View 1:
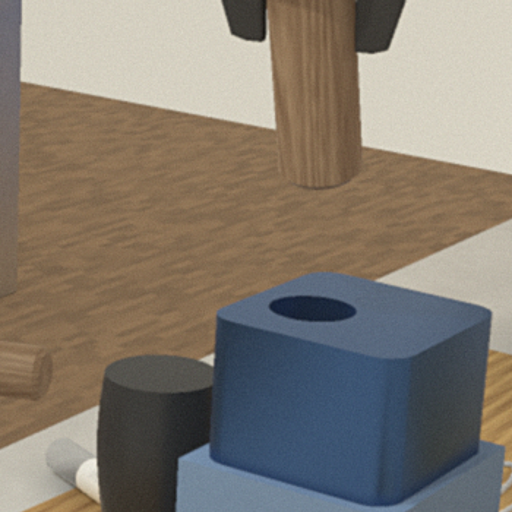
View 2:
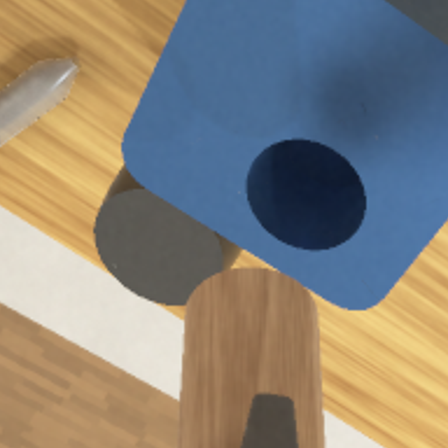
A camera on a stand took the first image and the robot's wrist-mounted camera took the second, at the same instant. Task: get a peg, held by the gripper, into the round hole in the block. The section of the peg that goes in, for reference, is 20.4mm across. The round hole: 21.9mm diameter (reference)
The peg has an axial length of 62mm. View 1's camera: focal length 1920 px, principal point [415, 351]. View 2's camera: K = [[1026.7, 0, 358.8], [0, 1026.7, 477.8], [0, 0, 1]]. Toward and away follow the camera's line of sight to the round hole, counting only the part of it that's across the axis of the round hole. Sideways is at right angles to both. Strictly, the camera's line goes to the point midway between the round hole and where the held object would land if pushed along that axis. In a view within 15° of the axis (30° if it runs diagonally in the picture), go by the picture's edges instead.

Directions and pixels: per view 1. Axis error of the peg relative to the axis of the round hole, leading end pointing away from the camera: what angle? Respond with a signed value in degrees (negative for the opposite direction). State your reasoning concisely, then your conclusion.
If it were straight, the peg would be seen about 77° from end-on
It's seen about 62° from end-on
Its tail end leans 77 - 62 = 15° nearer to the camera, so its leading end points further from the camera
=> 15
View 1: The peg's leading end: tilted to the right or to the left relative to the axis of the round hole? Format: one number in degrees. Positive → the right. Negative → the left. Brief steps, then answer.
Leading end at [321, 173]
30 mm back along its center line: [314, 60]
If it were straight, that would be at [329, 50]
The difference has a component of 14.1 px to the left
At about 4.25 px/mm, that's 14.1 / 4.25 = 3.3 mm
Its tail end leans asin(3.3 / 30) = 6° that way, so its leading end points to the right
=> 6
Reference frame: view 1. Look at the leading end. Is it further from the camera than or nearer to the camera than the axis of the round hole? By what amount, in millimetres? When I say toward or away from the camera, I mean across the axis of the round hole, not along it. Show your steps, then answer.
View 1: leading end at [321, 173], round hole at [312, 308]
View 2: leading end at [252, 309], round hole at [305, 197]
Let g be the gap along the axis, d the offset away from view 1's camera, and s the offset to the right in view 1
s ≈ -0.1 mm
In view 1 it looks 32.7 mm out along the axis: 0.96 g + 0.29 d = 32.7
In view 2 it looks -0.3 mm across the axis (right is positive): -0.92 d - 0.38 s = -0.3
Solving: g = 34.0 mm, d = 0.4 mm
=> 0.4 mm further
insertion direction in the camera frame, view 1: [-0.08, 0.95, 0.31]
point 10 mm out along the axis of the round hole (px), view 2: [292, 226]
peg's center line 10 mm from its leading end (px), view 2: [252, 355]
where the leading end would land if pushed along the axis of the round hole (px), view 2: [303, 197]
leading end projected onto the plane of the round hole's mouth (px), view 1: [312, 308]
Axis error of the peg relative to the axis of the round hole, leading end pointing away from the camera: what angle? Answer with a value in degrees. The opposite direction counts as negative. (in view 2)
0
